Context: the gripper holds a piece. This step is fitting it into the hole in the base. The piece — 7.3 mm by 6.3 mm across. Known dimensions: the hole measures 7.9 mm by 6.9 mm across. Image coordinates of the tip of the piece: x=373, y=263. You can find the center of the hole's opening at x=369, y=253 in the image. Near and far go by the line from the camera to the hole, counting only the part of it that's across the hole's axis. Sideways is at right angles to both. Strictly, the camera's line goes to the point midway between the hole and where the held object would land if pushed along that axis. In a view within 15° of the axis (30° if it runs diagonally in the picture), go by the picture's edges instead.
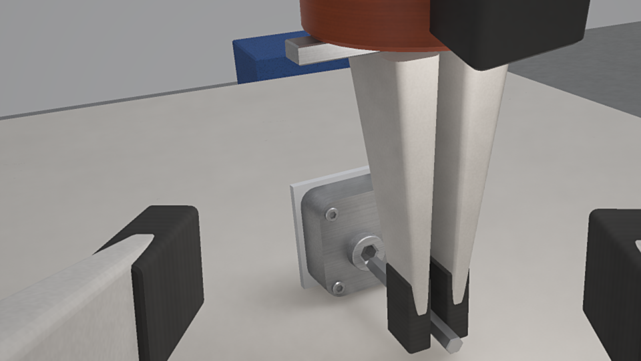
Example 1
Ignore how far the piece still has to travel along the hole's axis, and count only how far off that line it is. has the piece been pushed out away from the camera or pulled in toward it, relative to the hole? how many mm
pushed out away from the camera, 2 mm
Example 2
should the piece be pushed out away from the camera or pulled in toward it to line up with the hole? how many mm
pulled in toward the camera, 2 mm
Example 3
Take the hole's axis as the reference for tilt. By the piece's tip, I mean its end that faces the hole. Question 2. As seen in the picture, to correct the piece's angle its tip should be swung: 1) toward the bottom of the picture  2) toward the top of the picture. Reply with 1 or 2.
1
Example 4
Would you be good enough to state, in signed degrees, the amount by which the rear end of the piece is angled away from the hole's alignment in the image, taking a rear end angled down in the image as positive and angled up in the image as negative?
+5°
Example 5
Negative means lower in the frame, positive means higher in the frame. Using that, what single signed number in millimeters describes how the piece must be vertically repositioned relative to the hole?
+2 mm
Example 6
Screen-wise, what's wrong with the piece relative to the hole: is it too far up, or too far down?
It's too far down on the screen.
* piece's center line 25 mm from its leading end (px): x=400, y=290
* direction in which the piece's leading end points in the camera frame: [-0.38, -0.35, 0.85]
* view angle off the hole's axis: 37 deg
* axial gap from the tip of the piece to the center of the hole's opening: 3 mm
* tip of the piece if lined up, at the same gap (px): x=373, y=256
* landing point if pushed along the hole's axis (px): x=369, y=260
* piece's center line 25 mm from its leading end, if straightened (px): x=402, y=285
